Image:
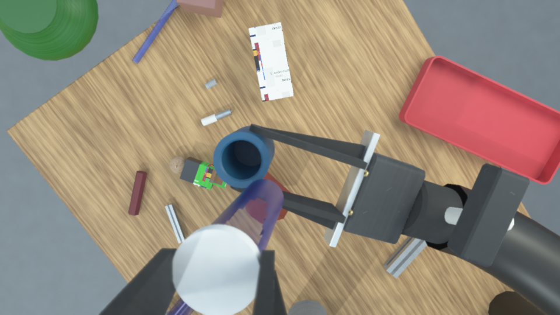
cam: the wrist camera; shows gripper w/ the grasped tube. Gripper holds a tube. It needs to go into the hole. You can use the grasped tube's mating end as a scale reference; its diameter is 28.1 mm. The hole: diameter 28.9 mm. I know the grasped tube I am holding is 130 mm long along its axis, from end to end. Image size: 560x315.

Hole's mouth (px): (241, 160)
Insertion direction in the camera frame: [0.05, -0.15, 0.99]
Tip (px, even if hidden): (263, 198)
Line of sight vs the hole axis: 12.5 degrees

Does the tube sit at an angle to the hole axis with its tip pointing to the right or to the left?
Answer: Right
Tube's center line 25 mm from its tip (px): (258, 207)
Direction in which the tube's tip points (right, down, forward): [0.10, -0.11, 0.99]

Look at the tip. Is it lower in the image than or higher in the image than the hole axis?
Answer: Lower
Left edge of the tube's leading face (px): (246, 198)
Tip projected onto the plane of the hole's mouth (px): (265, 195)
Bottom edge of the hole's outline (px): (241, 180)

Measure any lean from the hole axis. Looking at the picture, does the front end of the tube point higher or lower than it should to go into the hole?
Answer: lower
